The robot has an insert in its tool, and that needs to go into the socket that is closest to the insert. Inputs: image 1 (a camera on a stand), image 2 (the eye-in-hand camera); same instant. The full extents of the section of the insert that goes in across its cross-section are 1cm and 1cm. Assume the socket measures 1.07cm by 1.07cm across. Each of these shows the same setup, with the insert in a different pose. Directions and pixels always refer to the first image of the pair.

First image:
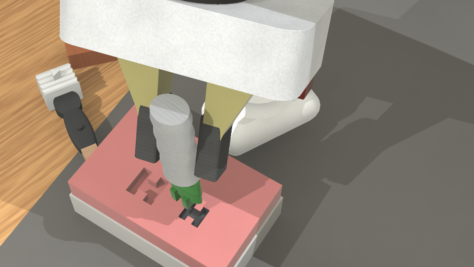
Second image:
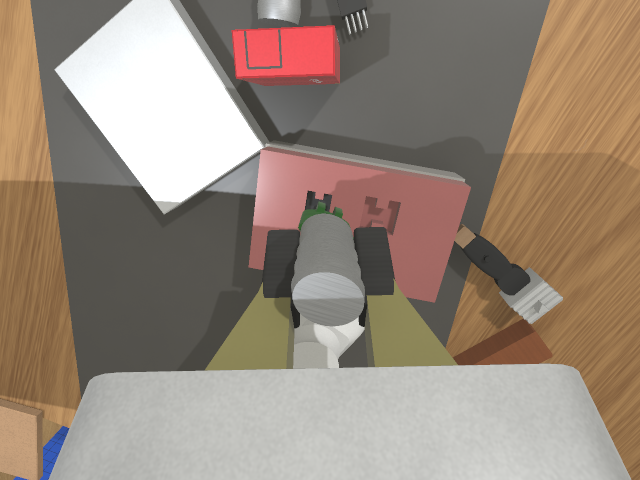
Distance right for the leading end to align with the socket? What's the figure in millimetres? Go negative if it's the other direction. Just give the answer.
+2.7

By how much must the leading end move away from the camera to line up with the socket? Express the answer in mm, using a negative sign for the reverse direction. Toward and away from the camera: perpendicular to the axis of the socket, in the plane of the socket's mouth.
-4.0

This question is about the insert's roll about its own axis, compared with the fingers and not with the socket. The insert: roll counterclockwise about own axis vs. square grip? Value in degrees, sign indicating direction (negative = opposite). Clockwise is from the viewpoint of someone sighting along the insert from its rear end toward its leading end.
-20
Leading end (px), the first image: [187, 197]

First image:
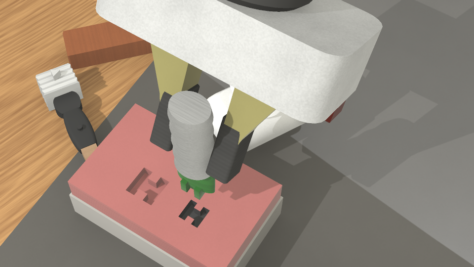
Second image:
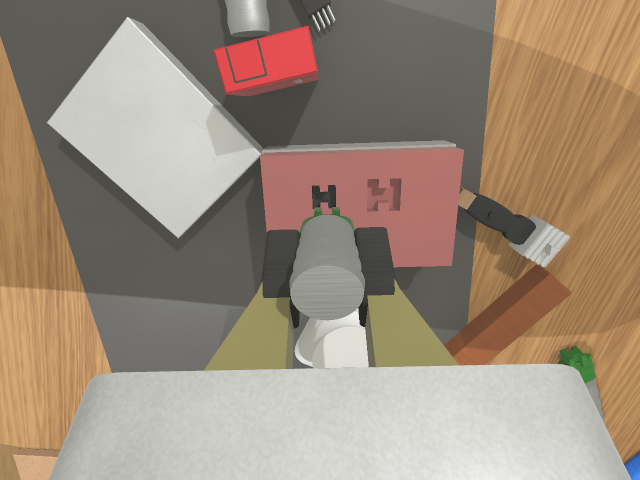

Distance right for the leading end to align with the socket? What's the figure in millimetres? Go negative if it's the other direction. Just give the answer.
-1.8

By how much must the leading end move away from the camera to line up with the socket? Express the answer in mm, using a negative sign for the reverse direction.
-4.5

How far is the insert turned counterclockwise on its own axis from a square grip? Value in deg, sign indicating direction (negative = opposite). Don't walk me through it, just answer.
0
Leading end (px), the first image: [196, 186]

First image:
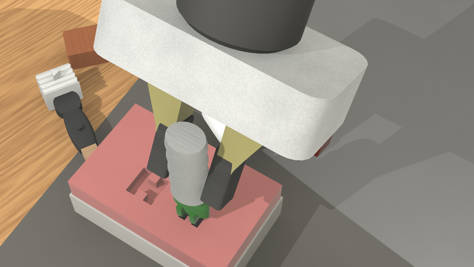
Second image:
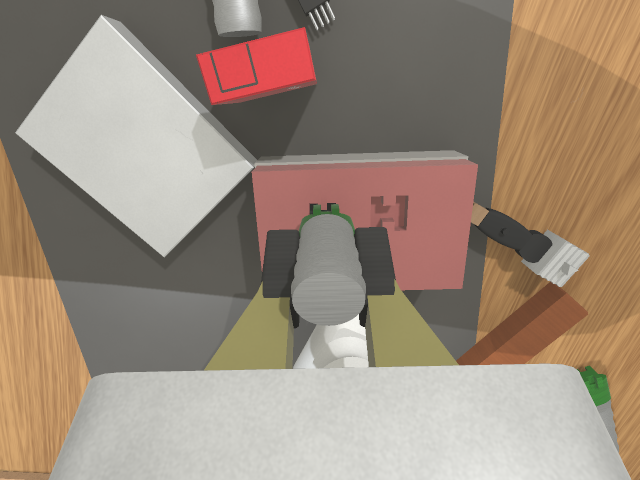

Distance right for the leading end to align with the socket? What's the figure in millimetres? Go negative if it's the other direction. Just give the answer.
+1.1

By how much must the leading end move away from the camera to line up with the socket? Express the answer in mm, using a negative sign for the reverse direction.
-0.9

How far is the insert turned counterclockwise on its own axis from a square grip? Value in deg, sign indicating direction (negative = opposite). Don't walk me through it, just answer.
0
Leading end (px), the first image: [191, 211]

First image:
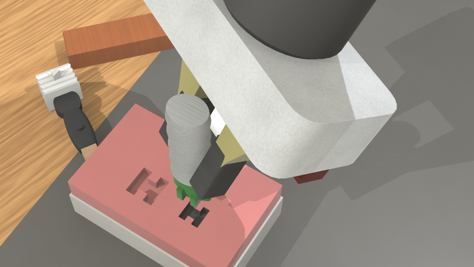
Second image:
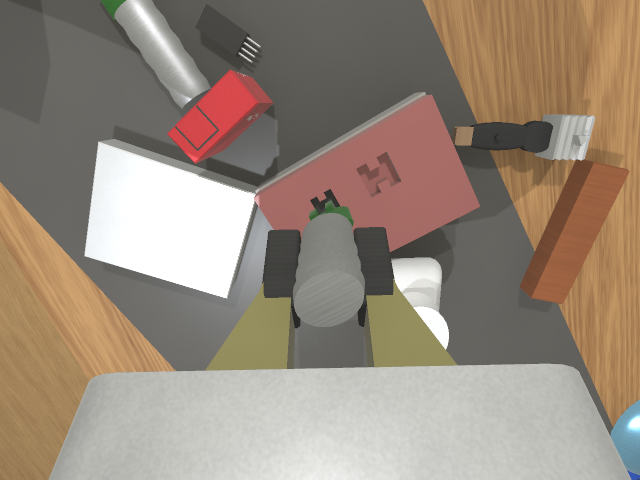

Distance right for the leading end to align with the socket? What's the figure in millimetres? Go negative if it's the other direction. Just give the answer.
+0.2

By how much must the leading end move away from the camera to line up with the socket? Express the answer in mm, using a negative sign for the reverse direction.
0.0

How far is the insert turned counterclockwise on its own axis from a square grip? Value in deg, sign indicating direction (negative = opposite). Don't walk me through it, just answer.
+28
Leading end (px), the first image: [192, 194]
